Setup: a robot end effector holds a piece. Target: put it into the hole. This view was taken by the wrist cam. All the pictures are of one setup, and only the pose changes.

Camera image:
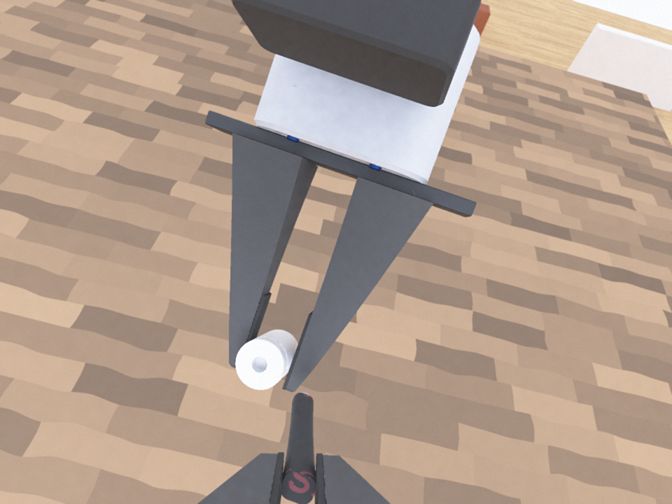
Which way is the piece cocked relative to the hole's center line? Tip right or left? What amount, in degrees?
left, 11°

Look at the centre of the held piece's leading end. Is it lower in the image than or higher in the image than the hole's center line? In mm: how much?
lower, 13 mm

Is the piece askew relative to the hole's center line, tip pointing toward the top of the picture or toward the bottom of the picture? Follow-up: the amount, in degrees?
down, 1°

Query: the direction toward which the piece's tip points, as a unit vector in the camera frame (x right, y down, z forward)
[-0.05, 0.04, 1.00]

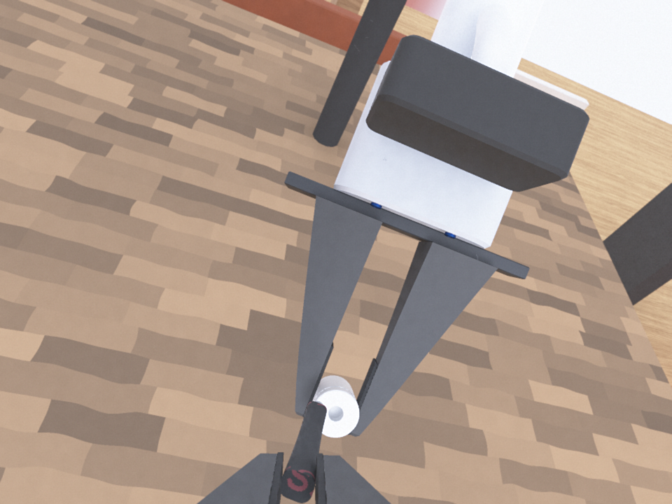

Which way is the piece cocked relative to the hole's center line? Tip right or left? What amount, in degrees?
right, 4°

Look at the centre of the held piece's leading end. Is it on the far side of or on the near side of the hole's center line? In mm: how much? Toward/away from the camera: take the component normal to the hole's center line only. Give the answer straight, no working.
near side, 8 mm

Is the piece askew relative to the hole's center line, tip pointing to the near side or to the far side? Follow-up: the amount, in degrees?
far side, 3°

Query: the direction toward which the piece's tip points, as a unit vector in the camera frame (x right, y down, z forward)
[0.02, 0.09, 1.00]

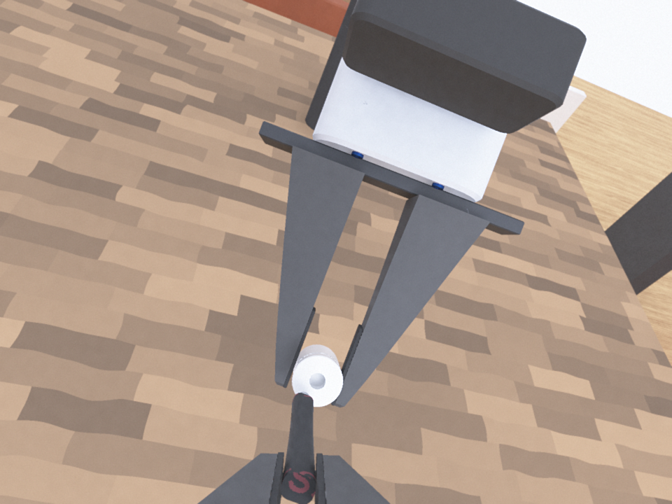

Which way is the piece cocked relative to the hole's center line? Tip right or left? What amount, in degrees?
0°

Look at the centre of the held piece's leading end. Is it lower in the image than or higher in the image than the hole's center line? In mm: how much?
lower, 7 mm

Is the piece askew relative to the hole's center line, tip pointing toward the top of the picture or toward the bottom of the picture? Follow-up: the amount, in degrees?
0°

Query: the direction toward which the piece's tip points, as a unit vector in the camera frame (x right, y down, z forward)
[-0.05, 0.04, 1.00]

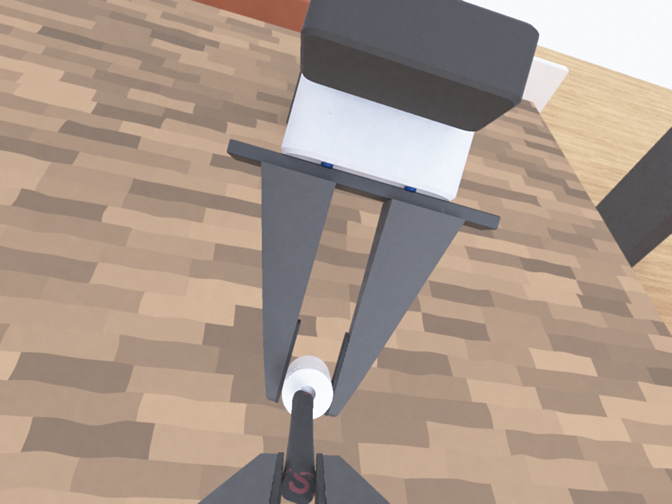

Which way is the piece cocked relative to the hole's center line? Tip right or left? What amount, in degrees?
0°

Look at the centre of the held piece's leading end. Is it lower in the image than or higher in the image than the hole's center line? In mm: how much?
lower, 1 mm

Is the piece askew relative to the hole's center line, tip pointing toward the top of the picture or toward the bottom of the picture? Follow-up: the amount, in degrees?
up, 1°

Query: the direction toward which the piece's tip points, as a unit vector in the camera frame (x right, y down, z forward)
[-0.05, 0.03, 1.00]

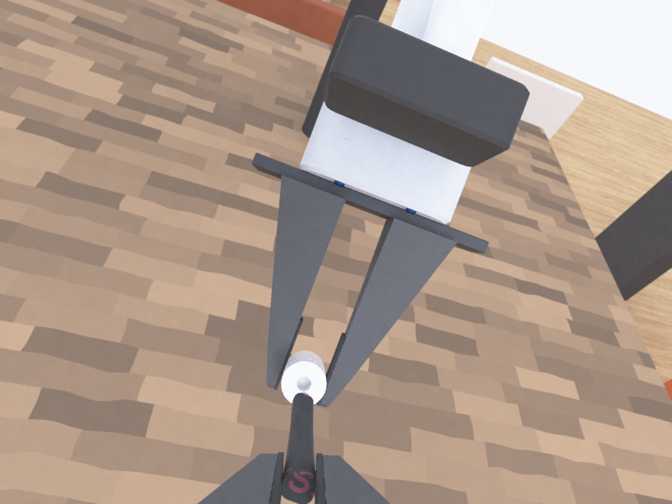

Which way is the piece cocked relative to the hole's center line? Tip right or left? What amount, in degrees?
0°

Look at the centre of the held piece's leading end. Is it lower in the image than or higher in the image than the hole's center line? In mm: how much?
0 mm

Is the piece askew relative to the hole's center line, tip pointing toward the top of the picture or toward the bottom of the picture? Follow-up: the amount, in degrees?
0°

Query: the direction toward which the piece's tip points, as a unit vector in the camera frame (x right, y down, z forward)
[-0.05, 0.04, 1.00]

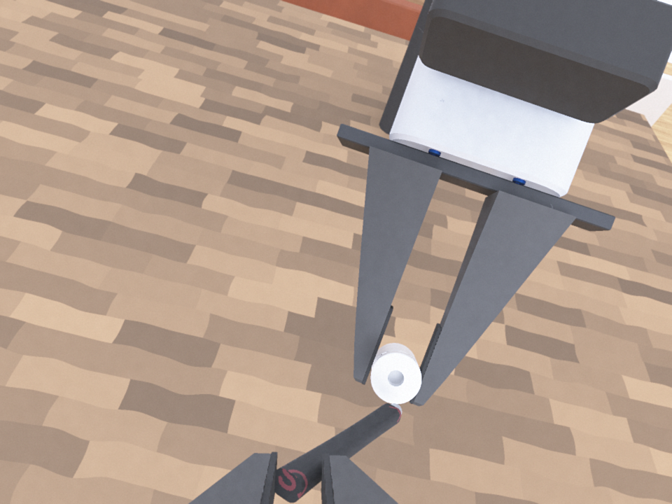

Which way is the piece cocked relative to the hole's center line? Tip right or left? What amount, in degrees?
right, 20°

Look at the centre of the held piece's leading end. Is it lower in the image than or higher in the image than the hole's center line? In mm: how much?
lower, 10 mm

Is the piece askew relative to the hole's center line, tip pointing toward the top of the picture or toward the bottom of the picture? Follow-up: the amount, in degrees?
down, 2°

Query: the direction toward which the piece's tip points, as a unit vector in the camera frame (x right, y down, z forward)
[0.43, 0.08, 0.90]

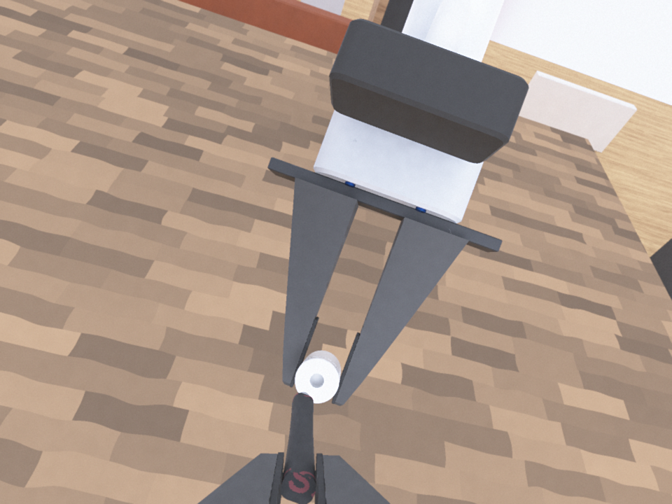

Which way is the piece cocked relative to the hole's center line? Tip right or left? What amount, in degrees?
left, 5°

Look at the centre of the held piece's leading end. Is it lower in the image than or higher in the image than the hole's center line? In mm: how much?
lower, 2 mm

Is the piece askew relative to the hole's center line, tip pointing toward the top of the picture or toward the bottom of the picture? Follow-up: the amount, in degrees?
up, 2°

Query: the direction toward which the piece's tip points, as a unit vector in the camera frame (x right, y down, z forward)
[-0.05, 0.04, 1.00]

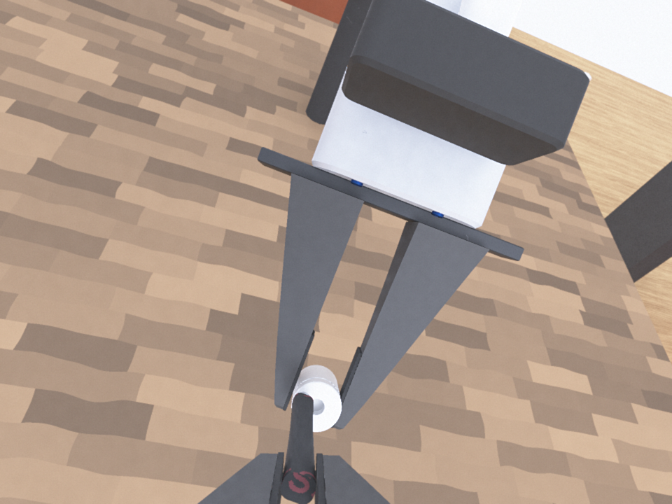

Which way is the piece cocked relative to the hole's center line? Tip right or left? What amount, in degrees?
0°

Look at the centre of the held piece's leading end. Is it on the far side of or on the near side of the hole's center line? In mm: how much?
near side, 4 mm

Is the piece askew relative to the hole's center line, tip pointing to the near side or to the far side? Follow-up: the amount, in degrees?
far side, 2°

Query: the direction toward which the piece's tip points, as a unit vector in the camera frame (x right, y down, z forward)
[-0.05, 0.04, 1.00]
